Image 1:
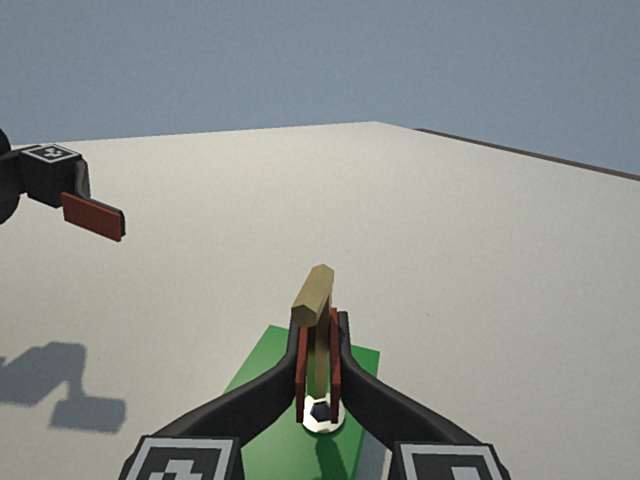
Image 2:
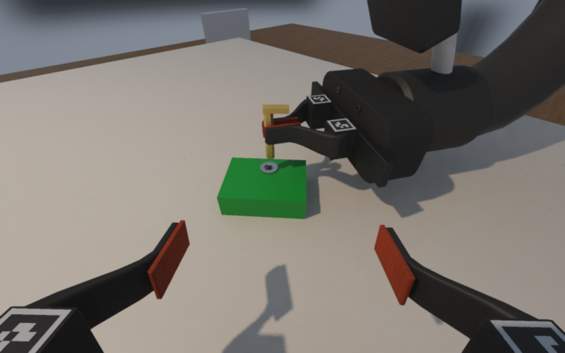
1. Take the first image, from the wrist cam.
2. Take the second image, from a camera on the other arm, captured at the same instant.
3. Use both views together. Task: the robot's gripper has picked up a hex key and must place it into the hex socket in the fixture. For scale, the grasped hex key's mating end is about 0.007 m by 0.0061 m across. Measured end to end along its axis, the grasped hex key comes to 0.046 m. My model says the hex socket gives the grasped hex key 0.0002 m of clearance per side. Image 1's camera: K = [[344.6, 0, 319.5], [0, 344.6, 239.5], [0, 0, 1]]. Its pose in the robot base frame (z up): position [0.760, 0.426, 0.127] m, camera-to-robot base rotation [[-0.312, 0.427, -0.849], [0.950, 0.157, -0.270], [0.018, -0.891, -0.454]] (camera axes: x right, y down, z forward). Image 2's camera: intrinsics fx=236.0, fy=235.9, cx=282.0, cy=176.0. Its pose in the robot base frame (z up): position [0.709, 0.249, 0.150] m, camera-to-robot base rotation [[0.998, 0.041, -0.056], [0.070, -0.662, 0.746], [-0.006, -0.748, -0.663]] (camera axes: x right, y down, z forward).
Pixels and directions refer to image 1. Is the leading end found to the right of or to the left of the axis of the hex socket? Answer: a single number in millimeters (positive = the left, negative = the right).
2
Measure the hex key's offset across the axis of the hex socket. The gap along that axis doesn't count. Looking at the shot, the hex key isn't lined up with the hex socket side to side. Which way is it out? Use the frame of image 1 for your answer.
Left
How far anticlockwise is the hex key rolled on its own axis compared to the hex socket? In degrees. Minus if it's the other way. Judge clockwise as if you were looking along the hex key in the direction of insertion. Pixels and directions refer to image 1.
3
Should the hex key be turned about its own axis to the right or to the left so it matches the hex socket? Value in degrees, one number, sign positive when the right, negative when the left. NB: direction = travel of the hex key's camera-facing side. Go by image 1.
-3
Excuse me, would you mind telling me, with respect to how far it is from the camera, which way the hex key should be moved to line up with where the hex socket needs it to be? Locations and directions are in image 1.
Farther from the camera
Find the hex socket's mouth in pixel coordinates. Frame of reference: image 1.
(322, 411)
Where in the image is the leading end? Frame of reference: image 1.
(317, 392)
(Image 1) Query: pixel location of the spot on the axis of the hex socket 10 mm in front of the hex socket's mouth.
(322, 390)
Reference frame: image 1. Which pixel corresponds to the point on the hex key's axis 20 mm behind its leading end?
(318, 345)
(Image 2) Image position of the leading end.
(270, 157)
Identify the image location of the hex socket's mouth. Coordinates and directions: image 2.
(269, 167)
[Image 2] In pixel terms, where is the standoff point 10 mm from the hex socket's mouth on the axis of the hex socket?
(268, 157)
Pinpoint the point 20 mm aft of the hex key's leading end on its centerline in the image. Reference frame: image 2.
(269, 136)
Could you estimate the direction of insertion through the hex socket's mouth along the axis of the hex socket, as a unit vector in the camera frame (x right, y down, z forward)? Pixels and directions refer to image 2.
[0.01, 0.75, 0.66]
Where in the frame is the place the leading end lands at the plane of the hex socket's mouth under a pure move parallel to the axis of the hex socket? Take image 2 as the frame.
(271, 168)
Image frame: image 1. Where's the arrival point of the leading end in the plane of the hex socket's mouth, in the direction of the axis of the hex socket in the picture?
(317, 415)
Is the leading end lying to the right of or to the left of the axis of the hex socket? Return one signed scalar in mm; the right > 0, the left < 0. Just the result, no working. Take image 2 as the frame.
2
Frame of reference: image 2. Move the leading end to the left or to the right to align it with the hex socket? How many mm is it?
2 mm left
